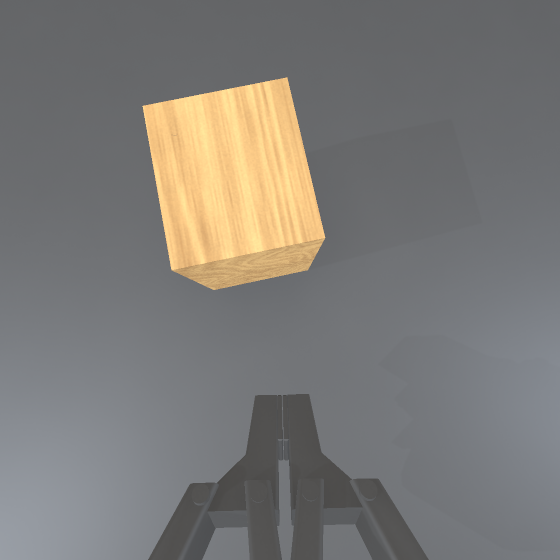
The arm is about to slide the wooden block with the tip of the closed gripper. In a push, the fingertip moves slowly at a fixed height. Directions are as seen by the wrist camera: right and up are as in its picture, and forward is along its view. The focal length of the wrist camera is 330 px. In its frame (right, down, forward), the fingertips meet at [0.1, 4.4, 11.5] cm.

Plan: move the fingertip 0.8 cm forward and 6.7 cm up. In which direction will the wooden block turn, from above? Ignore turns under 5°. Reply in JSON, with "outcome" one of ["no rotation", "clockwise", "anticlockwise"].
{"outcome": "anticlockwise"}

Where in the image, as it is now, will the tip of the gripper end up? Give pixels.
[283, 219]

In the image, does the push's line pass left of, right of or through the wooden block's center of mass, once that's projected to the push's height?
Right of it

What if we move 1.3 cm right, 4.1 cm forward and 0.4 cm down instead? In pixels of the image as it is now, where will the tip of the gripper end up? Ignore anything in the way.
[309, 380]

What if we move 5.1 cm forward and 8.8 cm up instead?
[281, 192]
